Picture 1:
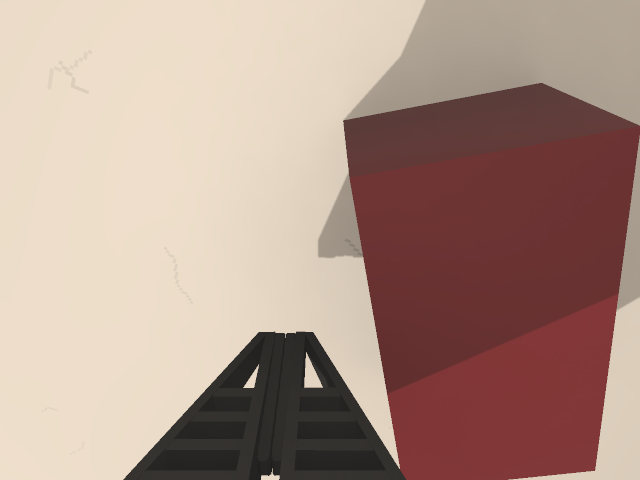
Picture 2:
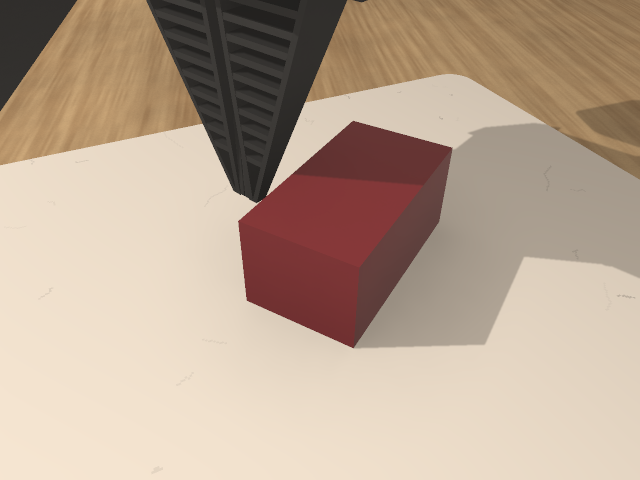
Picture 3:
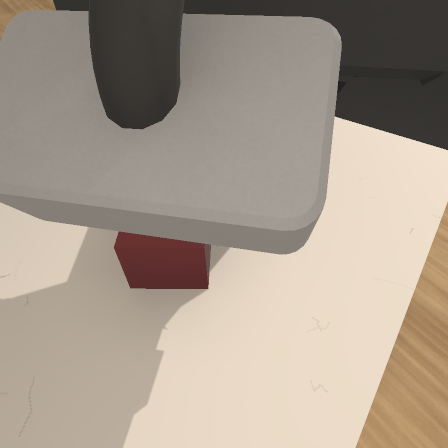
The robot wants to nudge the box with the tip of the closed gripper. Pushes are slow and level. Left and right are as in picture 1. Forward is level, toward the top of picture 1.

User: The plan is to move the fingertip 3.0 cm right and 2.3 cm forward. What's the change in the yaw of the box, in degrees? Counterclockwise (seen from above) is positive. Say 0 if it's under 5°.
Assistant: -24

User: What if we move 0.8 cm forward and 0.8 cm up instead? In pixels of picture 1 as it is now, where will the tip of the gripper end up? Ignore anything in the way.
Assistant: (281, 334)
